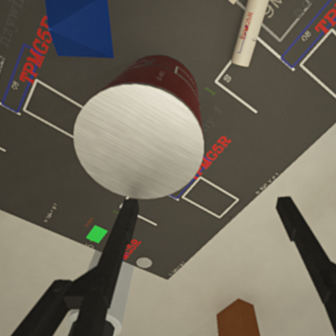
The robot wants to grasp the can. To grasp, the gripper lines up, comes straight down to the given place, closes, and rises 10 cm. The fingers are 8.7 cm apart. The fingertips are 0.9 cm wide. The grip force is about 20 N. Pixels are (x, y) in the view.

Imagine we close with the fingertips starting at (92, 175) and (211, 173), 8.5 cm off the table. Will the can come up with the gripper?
No.
